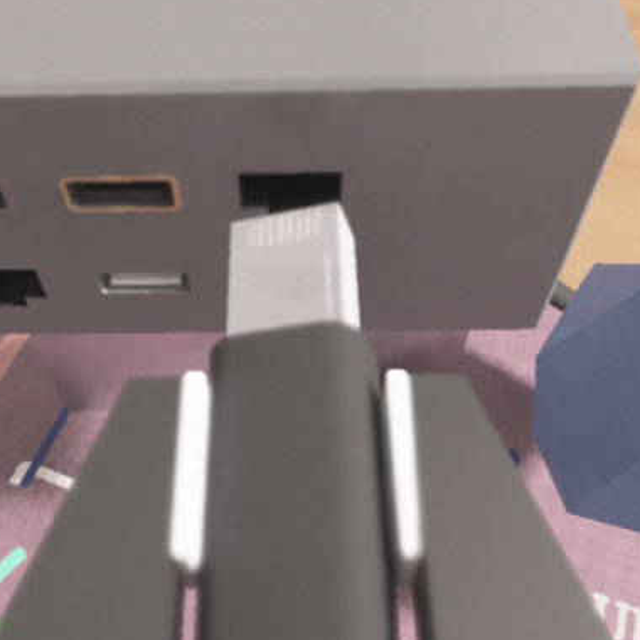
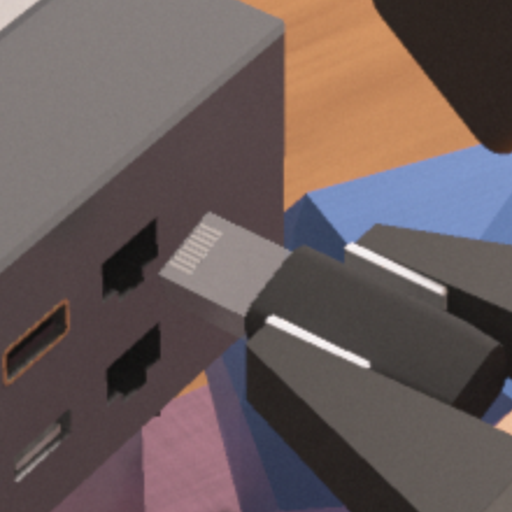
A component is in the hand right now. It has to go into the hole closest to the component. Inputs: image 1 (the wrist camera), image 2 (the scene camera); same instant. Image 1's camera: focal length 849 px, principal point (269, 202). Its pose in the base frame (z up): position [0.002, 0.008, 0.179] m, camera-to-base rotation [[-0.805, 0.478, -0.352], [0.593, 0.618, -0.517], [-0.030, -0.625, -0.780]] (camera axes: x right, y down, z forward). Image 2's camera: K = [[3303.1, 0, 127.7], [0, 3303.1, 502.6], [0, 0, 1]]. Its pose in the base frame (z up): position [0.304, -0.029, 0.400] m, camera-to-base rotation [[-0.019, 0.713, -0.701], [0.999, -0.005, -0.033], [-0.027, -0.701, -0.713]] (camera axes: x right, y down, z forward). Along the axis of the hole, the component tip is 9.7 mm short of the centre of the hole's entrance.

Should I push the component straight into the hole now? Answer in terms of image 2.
No. Turn the component 16.2° clockwise, as seen from its rear end. Move the component 3.9 mm toward the bottom of the picture and 3.9 mm away from the viewer. Then push it straight in.
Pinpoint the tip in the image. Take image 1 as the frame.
(293, 229)
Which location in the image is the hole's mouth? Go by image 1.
(290, 192)
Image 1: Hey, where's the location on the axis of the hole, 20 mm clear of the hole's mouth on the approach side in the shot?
(292, 339)
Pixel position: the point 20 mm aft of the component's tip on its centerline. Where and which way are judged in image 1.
(295, 401)
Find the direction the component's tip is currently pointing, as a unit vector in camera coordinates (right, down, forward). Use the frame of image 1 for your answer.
[0.01, -0.78, 0.62]
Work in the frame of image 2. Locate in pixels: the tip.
(187, 256)
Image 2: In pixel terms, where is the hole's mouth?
(130, 260)
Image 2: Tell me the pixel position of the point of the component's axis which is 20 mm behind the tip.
(308, 315)
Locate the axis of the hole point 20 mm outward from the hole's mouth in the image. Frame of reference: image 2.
(247, 318)
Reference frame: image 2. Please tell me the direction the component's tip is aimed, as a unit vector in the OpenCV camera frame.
[-0.79, -0.42, 0.45]
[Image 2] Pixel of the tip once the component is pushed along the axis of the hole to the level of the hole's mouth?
(130, 228)
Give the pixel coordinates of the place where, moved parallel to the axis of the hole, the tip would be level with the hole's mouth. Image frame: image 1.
(292, 161)
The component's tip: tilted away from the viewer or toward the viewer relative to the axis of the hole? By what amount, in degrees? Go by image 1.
0.0°
